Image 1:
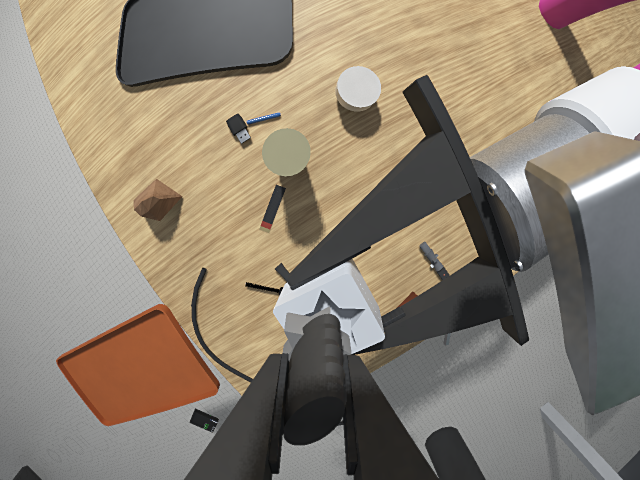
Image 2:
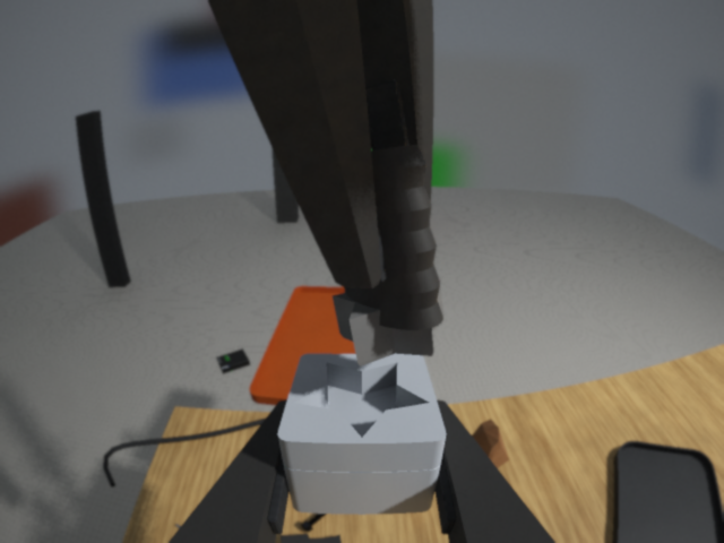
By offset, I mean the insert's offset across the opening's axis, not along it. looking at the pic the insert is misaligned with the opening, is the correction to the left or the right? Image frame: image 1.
to the right

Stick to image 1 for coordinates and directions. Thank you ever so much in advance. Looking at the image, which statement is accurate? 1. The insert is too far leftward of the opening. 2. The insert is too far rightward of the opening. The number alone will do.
1

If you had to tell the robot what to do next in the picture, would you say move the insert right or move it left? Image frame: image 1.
I'd say move it right.

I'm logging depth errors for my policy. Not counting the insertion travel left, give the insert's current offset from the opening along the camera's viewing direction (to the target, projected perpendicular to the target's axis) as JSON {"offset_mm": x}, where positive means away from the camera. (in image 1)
{"offset_mm": -4.4}

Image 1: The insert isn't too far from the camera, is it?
No, it isn't.

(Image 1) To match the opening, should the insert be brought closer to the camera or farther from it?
Farther

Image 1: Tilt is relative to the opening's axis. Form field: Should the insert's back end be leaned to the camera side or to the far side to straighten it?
The back end should be leaned 7.4° to the camera side.

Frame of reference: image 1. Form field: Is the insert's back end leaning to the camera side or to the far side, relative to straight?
The back end leans 7.4° to the far side.

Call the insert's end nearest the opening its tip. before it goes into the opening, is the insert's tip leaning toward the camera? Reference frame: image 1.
yes

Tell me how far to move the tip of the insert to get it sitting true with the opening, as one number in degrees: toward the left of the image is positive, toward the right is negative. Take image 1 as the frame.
-5.4°

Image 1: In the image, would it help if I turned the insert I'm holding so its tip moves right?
Yes
